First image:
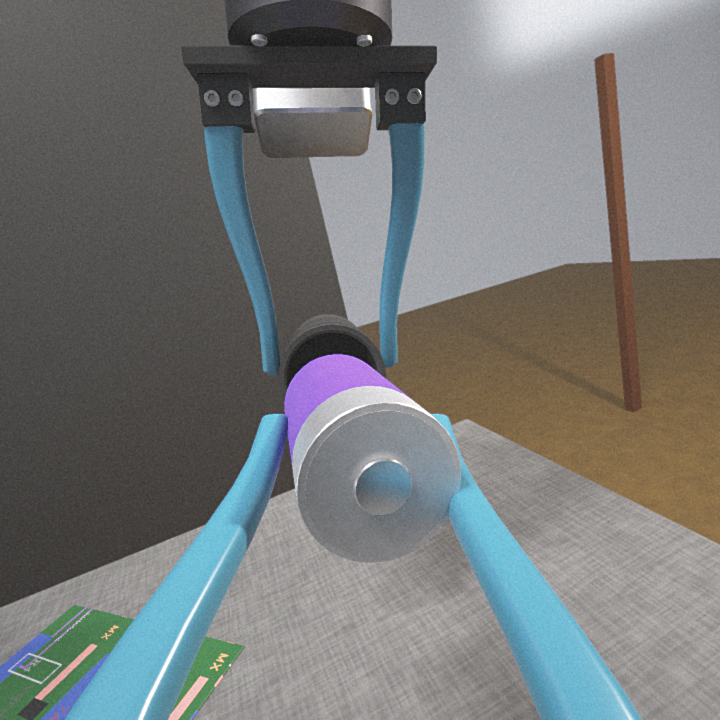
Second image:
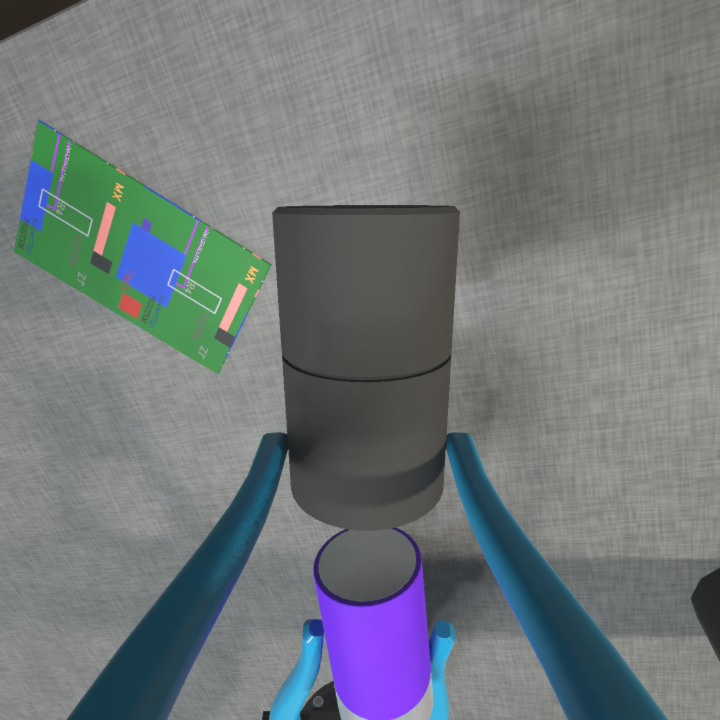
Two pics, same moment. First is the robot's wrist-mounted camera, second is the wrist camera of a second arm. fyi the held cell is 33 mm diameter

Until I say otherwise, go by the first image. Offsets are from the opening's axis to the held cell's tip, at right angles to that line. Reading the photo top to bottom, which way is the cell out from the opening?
Toward the bottom
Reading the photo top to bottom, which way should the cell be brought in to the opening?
Toward the top
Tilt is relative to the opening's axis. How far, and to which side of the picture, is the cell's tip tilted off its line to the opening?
5.9° to the left
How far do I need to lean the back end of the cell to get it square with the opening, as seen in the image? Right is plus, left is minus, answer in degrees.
-5.9°
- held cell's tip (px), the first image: (336, 404)
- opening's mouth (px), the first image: (332, 378)
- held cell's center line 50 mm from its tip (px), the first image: (369, 463)
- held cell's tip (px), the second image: (367, 559)
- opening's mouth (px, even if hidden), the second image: (367, 478)
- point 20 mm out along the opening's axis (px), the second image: (367, 537)
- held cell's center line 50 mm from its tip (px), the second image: (382, 674)
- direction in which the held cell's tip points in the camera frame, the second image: [-0.11, -0.93, -0.34]
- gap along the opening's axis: 30.4 mm
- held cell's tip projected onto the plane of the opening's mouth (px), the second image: (366, 473)
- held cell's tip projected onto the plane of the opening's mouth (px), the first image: (332, 385)
